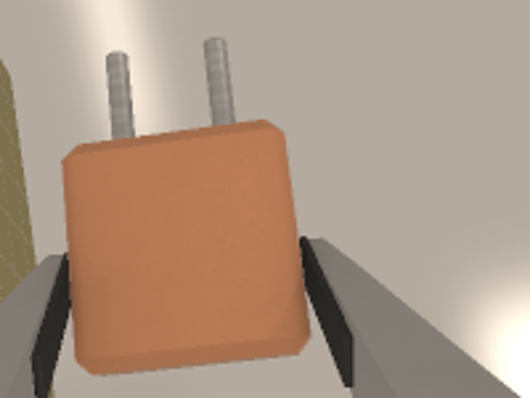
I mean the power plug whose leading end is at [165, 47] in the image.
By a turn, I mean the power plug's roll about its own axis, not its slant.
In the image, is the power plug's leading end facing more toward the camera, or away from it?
Away
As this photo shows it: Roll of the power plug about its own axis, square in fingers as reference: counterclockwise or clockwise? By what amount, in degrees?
7° counterclockwise
